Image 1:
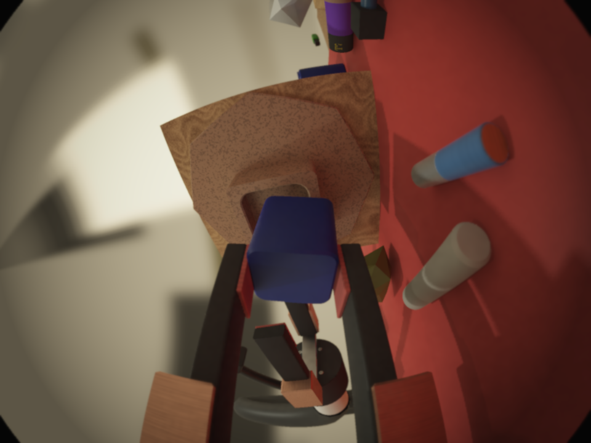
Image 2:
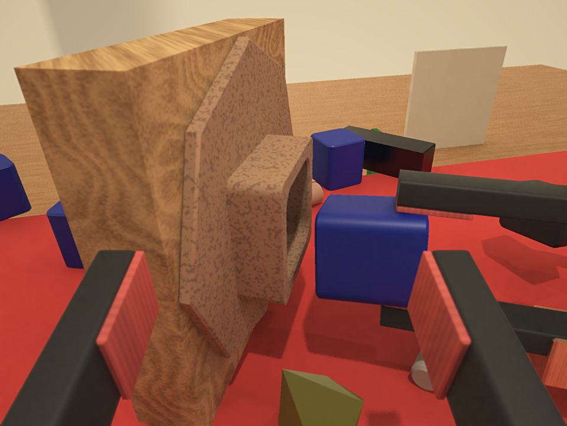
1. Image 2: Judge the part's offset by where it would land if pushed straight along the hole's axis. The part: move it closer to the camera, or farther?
Closer
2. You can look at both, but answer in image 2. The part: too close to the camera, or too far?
Too far
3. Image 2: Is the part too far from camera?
Yes
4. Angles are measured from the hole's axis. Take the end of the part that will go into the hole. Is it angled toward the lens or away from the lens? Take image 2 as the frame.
Away from the lens
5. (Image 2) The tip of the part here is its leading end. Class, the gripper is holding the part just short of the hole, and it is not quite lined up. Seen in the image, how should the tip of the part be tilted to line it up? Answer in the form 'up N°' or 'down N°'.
up 4°
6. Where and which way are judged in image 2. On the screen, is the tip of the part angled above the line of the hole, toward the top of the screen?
No
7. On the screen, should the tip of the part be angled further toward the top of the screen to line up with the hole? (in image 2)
Yes
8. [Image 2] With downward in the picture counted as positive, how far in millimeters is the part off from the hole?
+10.6 mm
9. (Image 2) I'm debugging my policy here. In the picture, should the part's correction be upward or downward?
Upward
